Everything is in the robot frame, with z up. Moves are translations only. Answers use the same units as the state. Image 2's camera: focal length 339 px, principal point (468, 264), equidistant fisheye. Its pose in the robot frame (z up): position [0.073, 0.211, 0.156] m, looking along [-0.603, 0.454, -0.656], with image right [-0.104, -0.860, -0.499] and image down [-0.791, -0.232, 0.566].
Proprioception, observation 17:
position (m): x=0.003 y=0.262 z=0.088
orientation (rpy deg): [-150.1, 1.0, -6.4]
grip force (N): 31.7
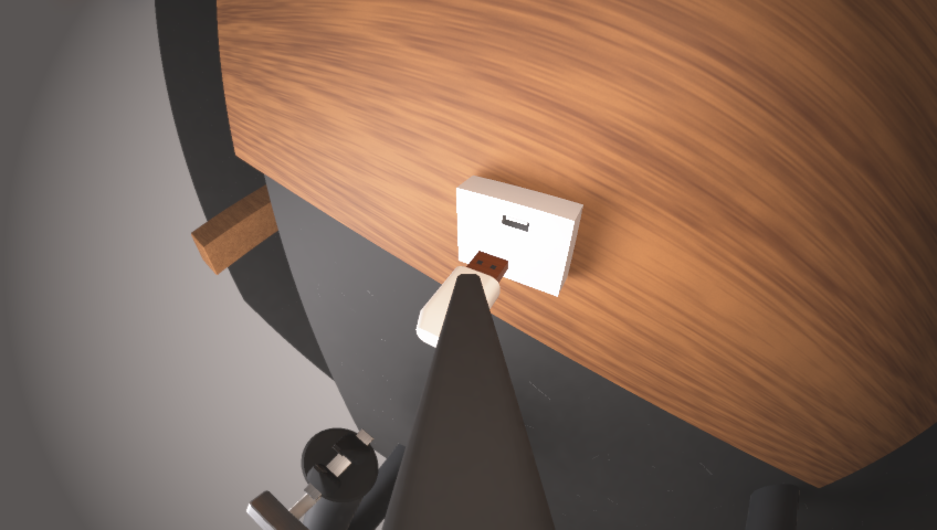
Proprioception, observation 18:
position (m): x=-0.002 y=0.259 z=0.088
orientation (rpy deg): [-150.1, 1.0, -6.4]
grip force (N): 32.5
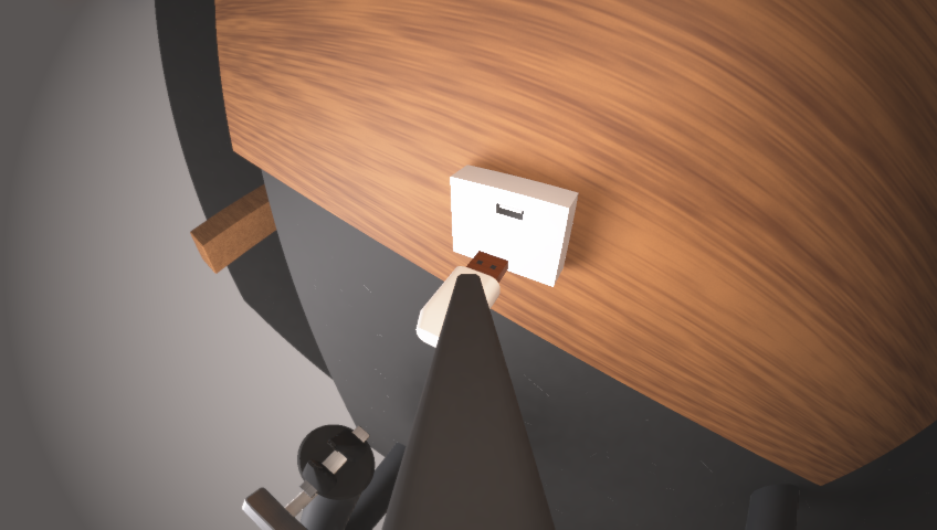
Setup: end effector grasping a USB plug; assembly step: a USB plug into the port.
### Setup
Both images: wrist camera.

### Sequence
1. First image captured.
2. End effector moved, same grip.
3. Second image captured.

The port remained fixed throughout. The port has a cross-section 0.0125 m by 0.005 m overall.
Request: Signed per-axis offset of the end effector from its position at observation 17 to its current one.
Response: x=-0.005 y=-0.003 z=0.000
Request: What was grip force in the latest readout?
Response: 32.5 N
